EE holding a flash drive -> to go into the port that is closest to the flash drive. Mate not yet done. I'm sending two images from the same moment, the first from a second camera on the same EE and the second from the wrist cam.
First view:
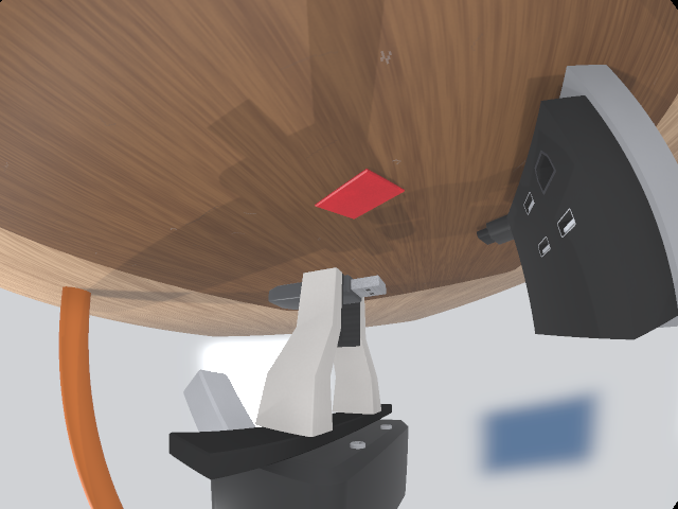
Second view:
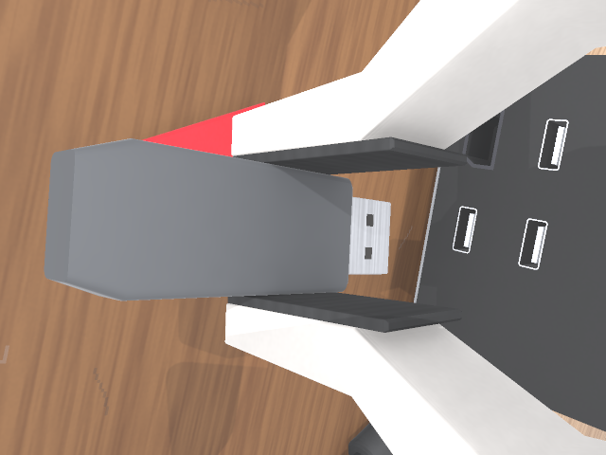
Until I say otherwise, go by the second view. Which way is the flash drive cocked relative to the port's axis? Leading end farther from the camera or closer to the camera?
closer
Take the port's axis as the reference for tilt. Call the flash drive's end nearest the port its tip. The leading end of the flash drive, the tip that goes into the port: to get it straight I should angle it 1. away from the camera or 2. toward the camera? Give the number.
1
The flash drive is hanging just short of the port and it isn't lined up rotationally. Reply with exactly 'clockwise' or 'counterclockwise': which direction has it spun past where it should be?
counterclockwise
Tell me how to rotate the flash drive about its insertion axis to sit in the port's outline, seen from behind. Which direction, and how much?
Clockwise, 9.9 degrees
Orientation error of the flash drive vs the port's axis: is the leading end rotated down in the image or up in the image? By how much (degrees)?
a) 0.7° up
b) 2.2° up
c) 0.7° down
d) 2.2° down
d
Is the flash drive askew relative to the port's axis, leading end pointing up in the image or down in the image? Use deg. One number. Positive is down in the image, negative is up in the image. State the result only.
+2.2
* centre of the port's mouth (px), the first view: (543, 247)
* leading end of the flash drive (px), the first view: (382, 284)
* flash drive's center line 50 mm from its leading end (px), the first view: (282, 298)
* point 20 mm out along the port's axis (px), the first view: (501, 258)
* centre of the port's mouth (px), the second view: (532, 244)
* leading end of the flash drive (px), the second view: (379, 237)
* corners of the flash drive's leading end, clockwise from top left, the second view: (370, 202), (391, 202), (388, 274), (367, 272)
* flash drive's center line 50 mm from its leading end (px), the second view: (95, 217)
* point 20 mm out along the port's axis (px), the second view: (501, 244)
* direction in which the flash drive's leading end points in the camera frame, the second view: [0.70, 0.06, 0.71]
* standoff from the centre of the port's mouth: 70.5 mm
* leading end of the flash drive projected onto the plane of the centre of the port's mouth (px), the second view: (533, 239)
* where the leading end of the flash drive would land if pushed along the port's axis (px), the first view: (544, 246)
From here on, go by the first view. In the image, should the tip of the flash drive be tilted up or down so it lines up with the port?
up
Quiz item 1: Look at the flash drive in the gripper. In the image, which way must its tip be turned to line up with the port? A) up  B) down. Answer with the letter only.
A
